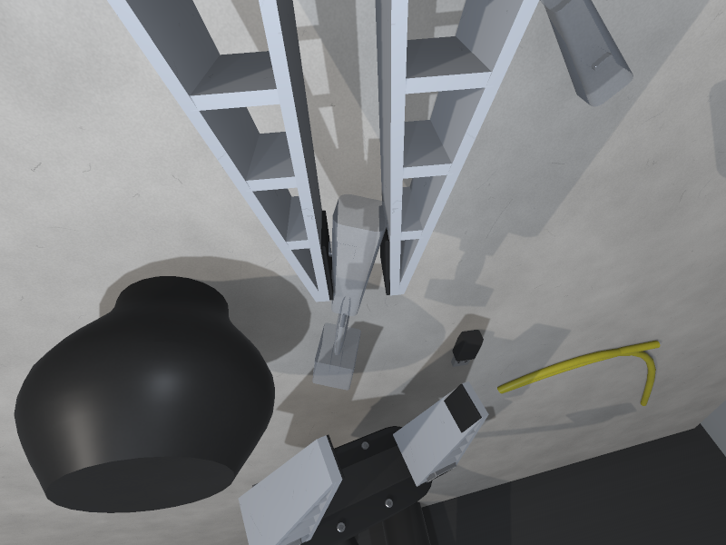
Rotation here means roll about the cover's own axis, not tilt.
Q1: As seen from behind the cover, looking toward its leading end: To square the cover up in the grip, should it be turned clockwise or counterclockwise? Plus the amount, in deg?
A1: counterclockwise, 12°
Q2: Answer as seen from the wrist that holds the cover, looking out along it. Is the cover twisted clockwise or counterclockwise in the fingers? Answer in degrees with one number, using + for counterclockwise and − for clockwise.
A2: -12
